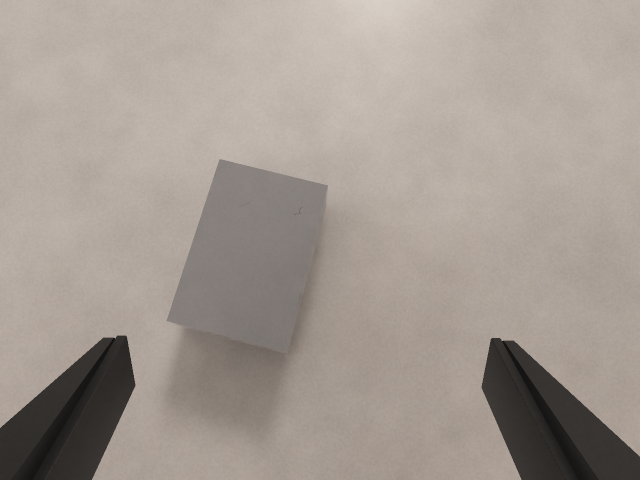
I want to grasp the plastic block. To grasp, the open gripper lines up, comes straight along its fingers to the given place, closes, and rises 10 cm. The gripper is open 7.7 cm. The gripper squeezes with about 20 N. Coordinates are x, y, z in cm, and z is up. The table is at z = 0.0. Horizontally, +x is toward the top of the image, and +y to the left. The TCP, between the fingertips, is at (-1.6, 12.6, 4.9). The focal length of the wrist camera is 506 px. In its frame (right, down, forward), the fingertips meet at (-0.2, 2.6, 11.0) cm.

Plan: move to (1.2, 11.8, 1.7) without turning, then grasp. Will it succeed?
No.
